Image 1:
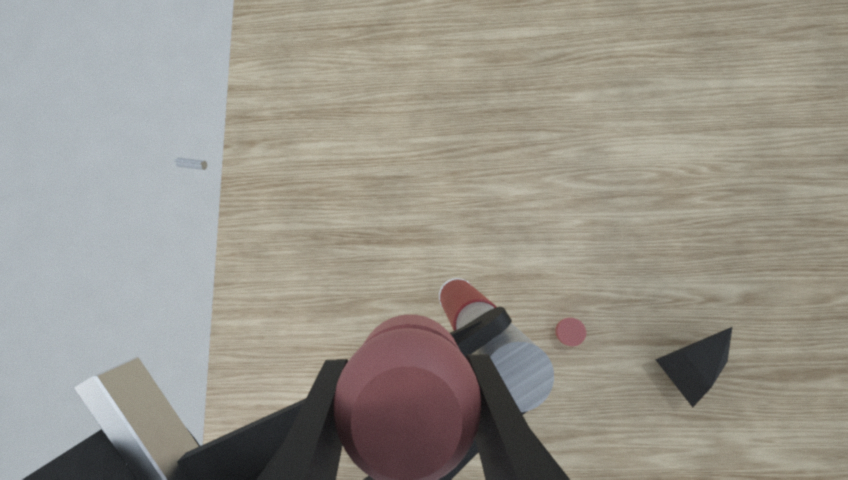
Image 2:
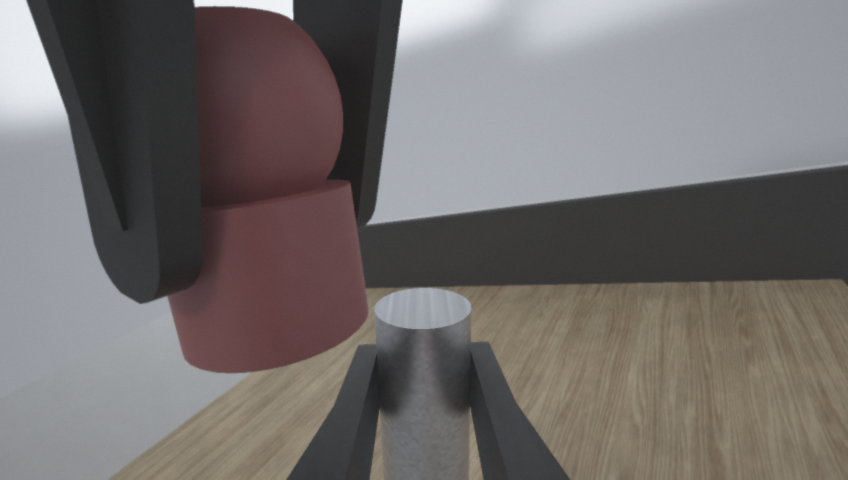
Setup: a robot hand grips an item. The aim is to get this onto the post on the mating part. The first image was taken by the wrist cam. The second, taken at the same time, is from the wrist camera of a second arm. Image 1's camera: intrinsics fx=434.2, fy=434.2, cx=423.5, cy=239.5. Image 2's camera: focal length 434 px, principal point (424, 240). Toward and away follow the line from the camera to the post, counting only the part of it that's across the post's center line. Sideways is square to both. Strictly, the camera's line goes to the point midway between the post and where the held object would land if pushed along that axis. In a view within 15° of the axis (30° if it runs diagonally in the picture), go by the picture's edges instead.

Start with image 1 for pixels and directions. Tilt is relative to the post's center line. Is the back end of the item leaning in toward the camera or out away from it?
toward
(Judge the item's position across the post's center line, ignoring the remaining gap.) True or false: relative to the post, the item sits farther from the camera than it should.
False
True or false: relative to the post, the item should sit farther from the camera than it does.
True
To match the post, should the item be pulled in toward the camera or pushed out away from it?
Pushed out
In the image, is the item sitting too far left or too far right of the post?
Left
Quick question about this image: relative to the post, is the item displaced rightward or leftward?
It's displaced leftward.
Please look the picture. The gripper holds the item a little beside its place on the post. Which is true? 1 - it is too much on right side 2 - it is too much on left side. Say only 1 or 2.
2
